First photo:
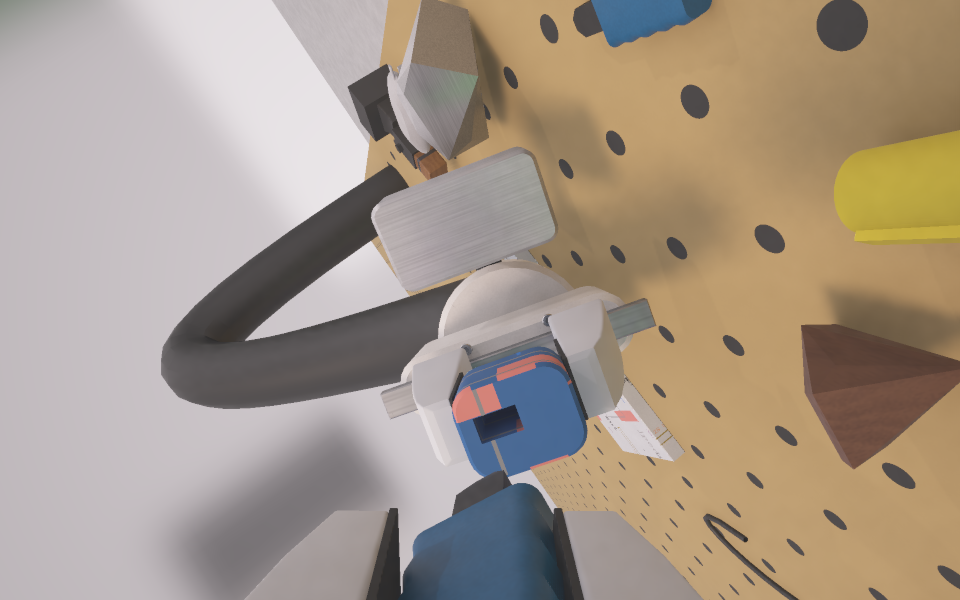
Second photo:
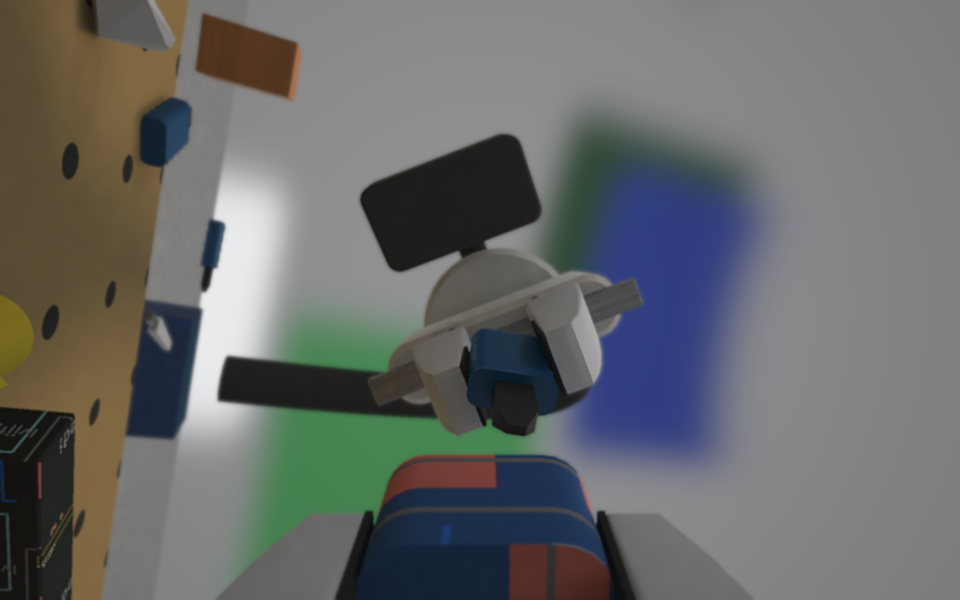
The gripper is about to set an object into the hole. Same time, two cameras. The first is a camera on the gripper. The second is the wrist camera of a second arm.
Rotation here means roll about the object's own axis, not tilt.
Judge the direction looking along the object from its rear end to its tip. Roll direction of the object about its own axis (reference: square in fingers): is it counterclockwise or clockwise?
counterclockwise
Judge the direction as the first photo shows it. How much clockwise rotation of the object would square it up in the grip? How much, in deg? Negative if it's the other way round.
+30
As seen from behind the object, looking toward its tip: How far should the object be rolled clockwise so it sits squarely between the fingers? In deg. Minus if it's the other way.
+30
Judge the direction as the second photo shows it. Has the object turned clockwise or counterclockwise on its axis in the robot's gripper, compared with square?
clockwise
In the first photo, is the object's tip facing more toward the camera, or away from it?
away
